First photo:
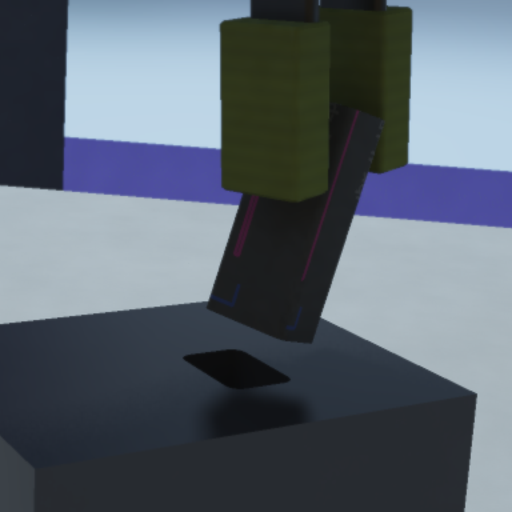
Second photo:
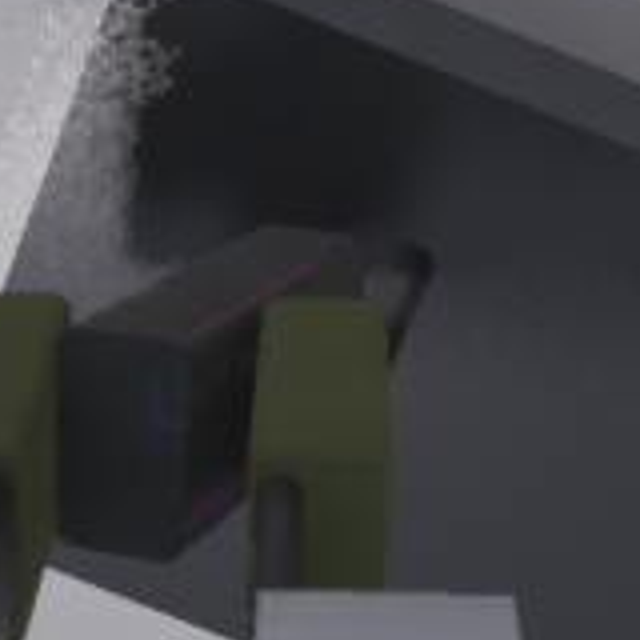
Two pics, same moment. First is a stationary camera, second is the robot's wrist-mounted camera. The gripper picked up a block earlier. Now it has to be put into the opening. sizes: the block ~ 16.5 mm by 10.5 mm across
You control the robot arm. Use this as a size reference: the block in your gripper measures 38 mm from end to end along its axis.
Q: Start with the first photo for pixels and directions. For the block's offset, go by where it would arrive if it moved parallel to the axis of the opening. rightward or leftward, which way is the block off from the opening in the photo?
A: rightward

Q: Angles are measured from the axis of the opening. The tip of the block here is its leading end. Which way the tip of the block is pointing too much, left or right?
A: It points too much to the left.

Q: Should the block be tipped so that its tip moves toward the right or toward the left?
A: Its tip should move toward the right.

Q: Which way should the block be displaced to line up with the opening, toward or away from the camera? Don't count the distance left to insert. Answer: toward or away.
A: toward

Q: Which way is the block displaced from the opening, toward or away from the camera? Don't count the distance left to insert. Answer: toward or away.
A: away

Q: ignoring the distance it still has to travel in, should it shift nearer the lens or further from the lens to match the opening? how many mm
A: nearer the lens, 1.1 mm

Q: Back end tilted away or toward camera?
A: away

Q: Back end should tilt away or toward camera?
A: toward
